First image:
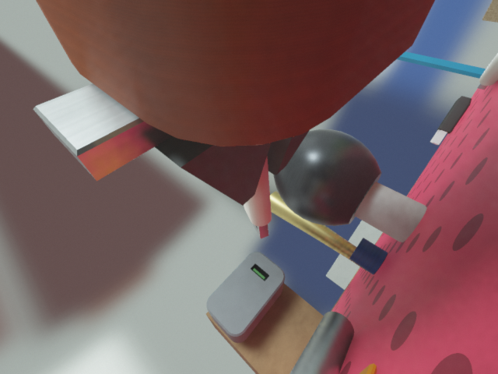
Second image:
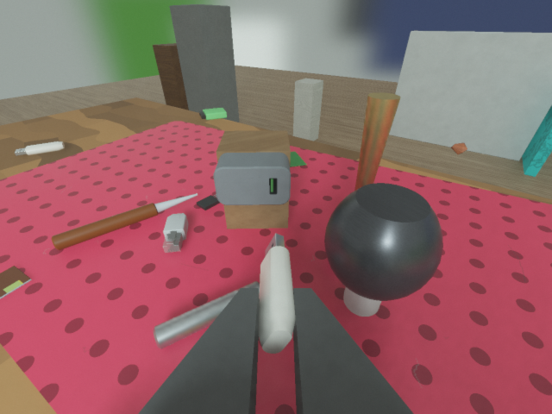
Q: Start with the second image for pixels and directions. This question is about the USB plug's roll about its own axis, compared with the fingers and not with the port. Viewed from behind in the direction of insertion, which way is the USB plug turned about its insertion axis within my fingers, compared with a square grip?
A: Clockwise
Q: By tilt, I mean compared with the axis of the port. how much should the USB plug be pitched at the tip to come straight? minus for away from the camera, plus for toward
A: +6°
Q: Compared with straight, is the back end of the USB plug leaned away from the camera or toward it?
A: Toward the camera
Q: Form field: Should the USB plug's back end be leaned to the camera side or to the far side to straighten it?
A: The back end should be leaned 6° to the far side.
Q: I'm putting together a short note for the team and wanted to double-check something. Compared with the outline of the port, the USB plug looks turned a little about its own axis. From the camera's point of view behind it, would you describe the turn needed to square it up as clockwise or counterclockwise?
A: Counterclockwise
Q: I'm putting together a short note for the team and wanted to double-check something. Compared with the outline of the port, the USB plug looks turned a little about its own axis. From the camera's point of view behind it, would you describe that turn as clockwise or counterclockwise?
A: Clockwise
